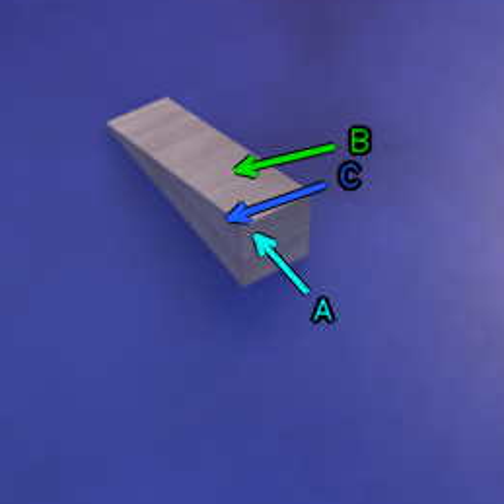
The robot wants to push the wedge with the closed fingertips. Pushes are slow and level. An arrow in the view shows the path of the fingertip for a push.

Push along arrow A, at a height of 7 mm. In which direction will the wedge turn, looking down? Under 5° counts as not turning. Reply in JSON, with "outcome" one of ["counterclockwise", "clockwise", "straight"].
{"outcome": "straight"}
